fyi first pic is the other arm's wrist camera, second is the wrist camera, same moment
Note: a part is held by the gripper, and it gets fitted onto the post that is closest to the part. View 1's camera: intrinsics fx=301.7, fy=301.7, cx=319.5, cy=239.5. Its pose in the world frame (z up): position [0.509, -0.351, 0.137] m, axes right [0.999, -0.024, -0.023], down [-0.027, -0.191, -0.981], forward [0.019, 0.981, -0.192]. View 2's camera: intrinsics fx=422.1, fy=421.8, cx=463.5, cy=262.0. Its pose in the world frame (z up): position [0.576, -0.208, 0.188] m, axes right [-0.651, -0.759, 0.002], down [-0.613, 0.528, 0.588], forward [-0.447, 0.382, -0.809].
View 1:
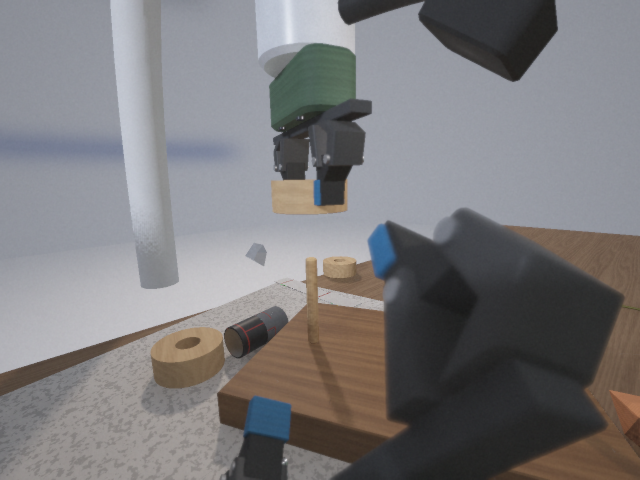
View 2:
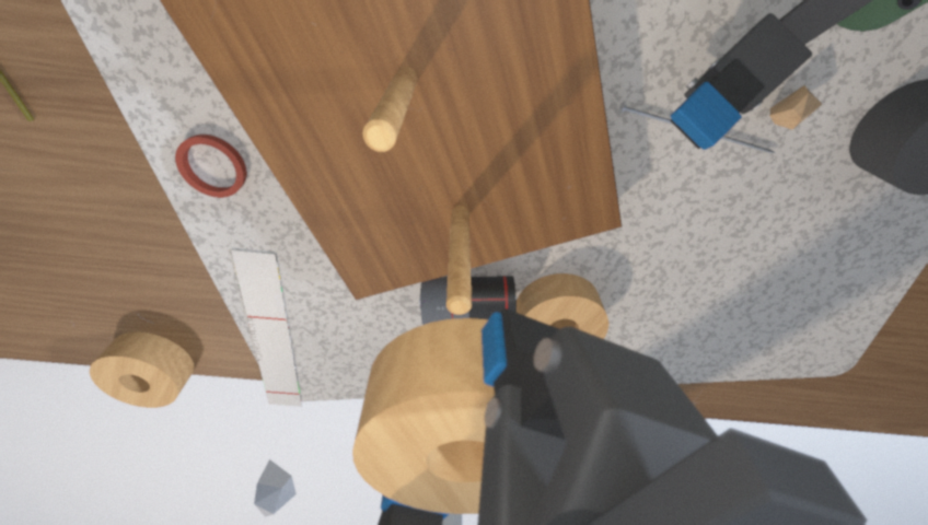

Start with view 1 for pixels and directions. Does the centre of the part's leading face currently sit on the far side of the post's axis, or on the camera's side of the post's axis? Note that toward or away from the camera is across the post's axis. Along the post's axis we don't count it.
Camera's side
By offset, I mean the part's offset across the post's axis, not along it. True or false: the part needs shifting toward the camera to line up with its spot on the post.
False
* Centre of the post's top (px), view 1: (311, 258)
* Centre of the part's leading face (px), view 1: (310, 210)
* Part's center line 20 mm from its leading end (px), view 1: (309, 179)
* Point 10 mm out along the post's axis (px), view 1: (310, 244)
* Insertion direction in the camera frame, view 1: [0.02, 0.98, 0.19]
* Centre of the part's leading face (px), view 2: (465, 387)
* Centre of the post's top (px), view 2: (458, 307)
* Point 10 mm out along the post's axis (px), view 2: (458, 329)
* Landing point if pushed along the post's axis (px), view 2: (465, 302)
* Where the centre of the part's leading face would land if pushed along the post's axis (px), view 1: (311, 259)
